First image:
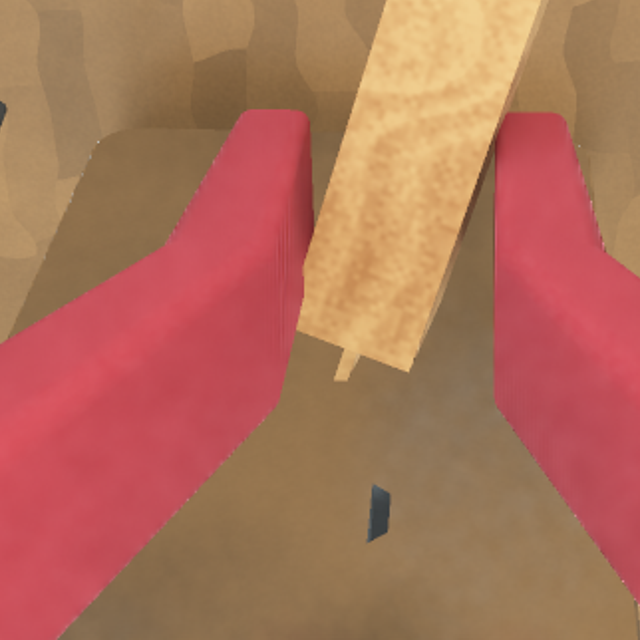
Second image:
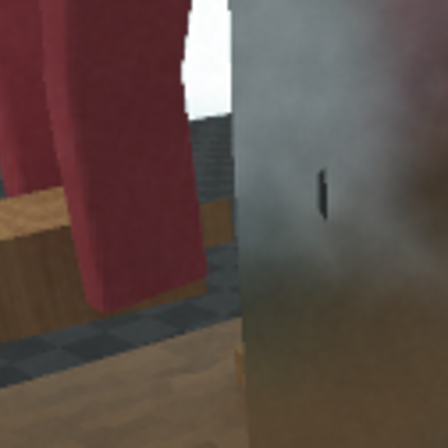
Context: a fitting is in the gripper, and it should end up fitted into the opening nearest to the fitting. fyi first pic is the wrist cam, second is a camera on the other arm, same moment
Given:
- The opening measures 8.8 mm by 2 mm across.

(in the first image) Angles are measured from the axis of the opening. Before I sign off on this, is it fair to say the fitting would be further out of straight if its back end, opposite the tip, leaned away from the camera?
Yes

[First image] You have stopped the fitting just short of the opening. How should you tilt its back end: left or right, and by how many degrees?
Left, 17°

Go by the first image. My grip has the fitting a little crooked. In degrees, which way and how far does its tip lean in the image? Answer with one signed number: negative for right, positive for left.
17°

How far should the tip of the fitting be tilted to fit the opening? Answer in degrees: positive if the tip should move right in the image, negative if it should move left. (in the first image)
+17°

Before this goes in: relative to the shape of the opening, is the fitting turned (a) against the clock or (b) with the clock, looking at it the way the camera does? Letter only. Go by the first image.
b

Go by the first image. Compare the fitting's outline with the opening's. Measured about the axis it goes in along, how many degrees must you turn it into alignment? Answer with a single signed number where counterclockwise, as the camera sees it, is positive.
+11 degrees

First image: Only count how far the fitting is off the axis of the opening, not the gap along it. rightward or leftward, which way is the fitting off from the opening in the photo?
leftward

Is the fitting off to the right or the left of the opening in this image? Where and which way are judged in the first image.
The left

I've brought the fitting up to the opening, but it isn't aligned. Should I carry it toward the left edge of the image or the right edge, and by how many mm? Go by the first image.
The right edge, 2.7 mm
